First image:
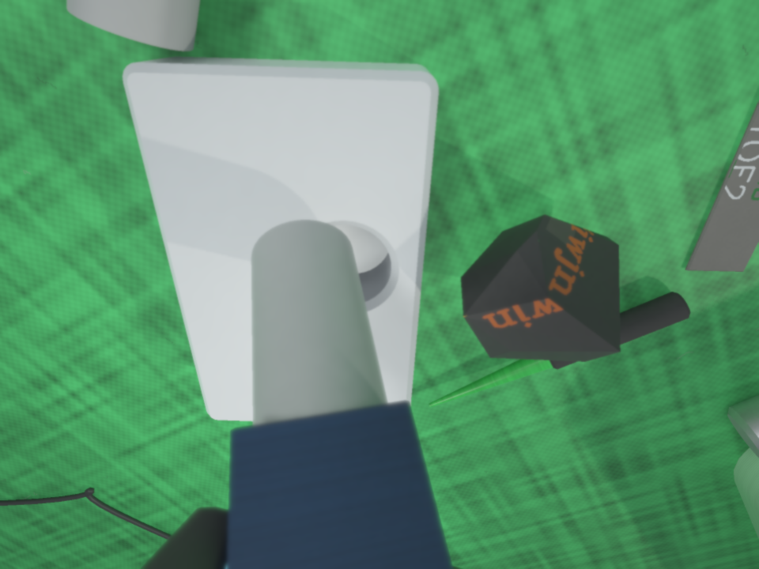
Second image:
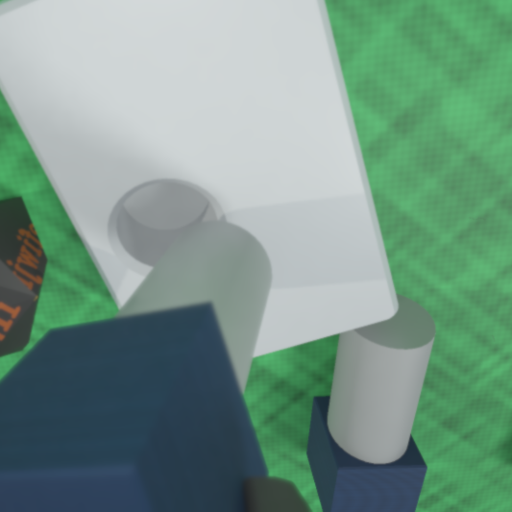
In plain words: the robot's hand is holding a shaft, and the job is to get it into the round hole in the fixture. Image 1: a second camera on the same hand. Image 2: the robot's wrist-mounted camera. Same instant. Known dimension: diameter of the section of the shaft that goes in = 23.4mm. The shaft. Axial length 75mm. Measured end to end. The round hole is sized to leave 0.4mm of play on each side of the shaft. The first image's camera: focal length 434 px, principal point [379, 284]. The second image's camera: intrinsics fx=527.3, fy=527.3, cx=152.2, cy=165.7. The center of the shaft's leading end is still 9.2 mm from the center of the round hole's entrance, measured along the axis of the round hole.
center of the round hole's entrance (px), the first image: [345, 270]
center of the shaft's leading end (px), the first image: [303, 258]
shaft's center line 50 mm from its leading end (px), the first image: [329, 479]
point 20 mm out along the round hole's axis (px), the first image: [337, 314]
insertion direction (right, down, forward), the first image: [0.02, -0.52, 0.86]
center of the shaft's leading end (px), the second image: [218, 270]
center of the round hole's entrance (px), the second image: [167, 231]
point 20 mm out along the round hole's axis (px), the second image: [169, 286]
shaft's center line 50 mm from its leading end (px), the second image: [143, 420]
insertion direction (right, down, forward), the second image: [0.00, -0.44, 0.90]
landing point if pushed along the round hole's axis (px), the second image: [214, 246]
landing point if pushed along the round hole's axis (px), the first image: [309, 241]
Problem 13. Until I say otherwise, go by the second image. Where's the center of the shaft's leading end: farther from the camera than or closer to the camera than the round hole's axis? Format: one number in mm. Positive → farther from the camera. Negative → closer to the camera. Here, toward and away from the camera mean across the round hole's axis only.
5.7
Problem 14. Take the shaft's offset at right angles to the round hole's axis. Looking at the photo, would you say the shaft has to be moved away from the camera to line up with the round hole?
No
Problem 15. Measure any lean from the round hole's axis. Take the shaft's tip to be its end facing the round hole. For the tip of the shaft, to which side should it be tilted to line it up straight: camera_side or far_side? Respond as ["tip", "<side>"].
["tip", "camera_side"]
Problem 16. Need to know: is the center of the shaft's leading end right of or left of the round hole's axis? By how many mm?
right, 10.6 mm
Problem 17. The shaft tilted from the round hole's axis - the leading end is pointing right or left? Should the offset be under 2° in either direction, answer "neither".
right
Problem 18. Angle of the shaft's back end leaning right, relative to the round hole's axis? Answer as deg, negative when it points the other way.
-17
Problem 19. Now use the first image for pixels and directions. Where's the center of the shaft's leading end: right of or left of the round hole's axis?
left
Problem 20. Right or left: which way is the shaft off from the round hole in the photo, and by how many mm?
Left, 10.7 mm
